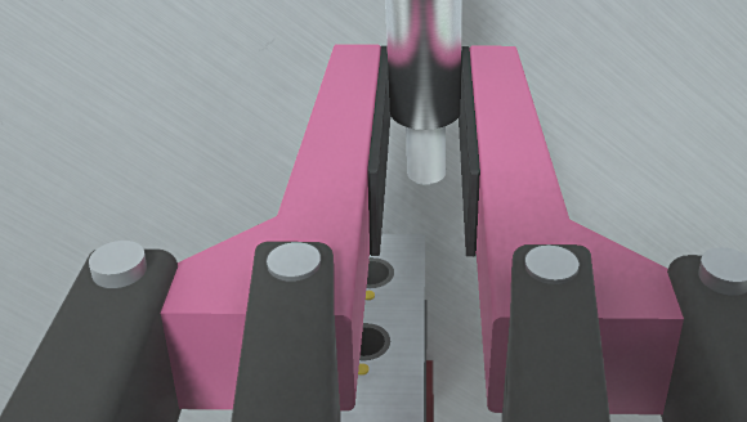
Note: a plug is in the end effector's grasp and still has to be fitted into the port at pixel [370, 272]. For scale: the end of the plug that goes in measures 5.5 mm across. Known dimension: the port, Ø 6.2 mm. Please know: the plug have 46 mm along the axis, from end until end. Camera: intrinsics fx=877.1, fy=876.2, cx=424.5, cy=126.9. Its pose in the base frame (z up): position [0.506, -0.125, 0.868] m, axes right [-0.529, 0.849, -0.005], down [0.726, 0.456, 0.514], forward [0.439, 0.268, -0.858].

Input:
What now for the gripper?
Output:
Shift the plug 8.8 mm left and 12.9 mm farther from the camera. Then push it straight in.

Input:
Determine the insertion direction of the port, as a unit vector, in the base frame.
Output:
[0.85, 0.52, 0.00]

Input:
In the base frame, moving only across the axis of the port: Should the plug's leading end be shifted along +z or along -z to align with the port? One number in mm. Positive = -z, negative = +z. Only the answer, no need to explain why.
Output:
12.5
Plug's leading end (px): (426, 177)
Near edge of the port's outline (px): (370, 284)
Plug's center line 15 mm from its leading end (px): (424, 85)
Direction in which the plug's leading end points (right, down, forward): [0.02, 0.85, 0.52]
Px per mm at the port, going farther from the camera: 3.8
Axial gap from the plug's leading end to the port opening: 28.4 mm
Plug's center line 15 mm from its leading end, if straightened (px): (427, 84)
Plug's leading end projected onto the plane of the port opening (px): (424, 325)
